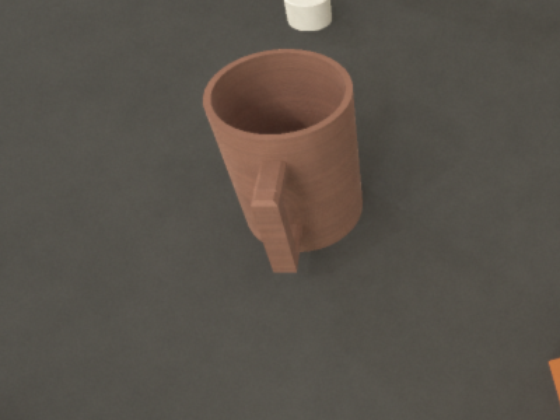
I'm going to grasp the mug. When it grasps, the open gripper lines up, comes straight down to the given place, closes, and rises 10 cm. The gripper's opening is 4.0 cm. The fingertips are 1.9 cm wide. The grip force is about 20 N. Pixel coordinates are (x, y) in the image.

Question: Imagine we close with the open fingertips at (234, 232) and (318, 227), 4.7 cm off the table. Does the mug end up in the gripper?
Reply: Yes.
